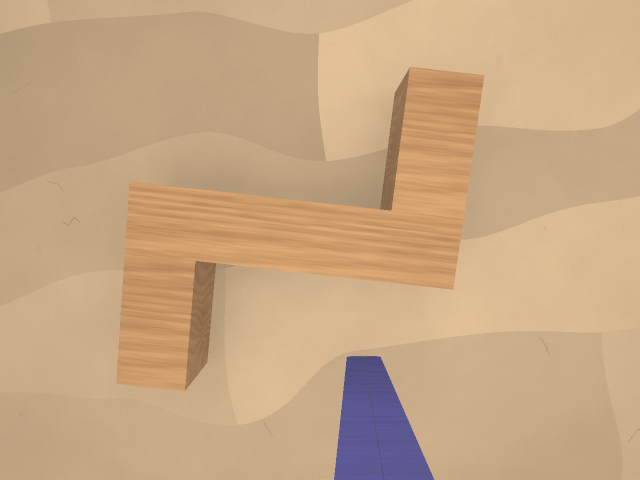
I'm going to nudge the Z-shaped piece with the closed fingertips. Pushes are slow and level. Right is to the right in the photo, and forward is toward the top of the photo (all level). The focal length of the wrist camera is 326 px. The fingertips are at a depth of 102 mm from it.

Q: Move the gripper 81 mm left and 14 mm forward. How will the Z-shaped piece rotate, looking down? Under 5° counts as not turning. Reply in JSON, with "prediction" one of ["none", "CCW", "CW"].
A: {"prediction": "CW"}

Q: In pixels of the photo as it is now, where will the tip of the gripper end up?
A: (103, 317)

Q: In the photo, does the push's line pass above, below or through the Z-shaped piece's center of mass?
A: Below it
